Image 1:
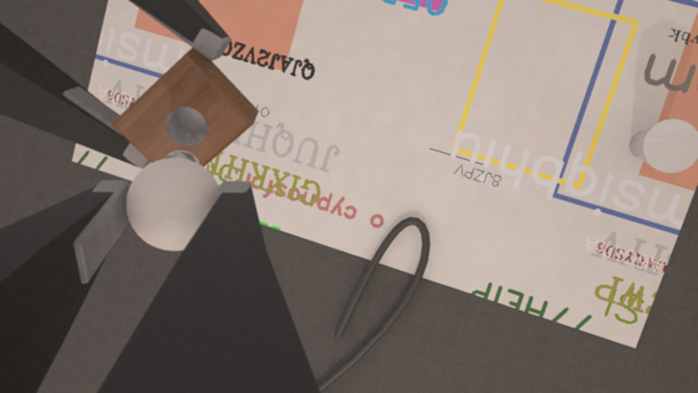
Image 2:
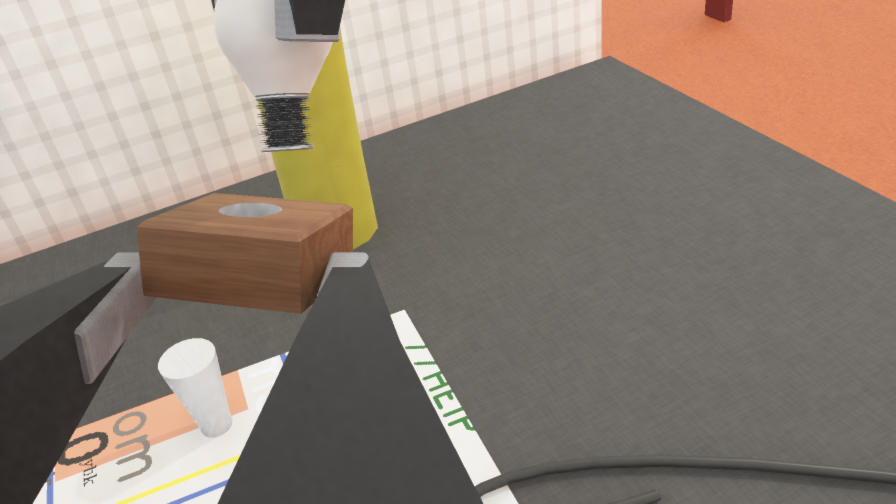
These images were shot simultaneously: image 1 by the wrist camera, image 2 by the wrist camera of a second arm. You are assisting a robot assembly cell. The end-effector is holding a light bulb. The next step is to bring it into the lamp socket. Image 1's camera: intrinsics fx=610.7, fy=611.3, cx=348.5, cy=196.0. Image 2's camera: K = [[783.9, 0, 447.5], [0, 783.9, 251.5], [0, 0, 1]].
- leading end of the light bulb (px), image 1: (181, 167)
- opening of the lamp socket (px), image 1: (186, 126)
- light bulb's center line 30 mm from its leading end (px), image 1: (174, 209)
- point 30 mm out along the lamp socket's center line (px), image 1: (162, 160)
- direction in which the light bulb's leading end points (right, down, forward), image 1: [-0.18, -0.42, 0.89]
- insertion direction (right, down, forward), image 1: [-0.02, -0.42, 0.91]
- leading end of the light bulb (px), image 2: (287, 150)
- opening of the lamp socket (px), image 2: (250, 209)
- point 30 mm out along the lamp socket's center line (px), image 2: (244, 68)
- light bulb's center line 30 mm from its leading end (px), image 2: (273, 9)
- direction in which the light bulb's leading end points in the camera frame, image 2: [0.07, 0.99, 0.15]
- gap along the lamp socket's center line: 12.2 mm
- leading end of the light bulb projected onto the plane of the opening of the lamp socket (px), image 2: (288, 204)
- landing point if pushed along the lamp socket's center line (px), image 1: (190, 153)

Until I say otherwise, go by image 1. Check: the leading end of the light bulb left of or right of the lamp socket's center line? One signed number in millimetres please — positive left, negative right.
-0.2

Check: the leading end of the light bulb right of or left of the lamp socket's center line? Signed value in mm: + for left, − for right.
-0.2

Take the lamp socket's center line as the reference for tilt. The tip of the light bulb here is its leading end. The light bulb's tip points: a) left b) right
a

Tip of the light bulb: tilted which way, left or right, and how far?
10° to the left

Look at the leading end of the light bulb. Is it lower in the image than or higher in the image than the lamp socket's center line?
lower
